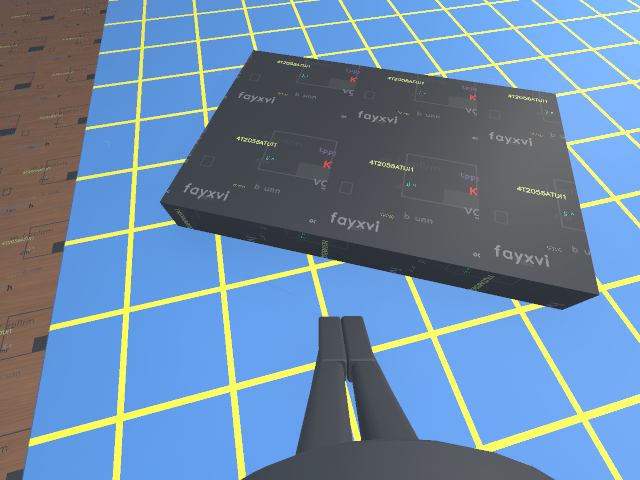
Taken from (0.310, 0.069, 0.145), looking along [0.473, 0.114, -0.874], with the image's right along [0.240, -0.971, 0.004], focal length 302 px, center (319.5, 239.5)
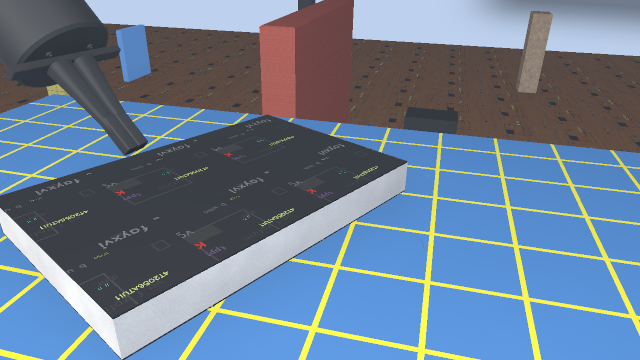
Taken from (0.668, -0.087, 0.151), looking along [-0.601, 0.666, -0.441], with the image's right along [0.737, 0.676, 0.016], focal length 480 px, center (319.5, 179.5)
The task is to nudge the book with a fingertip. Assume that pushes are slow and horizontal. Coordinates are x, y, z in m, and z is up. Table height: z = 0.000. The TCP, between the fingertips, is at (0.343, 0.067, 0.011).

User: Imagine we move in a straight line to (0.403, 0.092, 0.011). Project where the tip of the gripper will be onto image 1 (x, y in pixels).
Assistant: (319, 205)

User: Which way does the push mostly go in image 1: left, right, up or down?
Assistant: up

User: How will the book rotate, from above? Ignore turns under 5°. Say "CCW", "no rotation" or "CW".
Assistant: CW
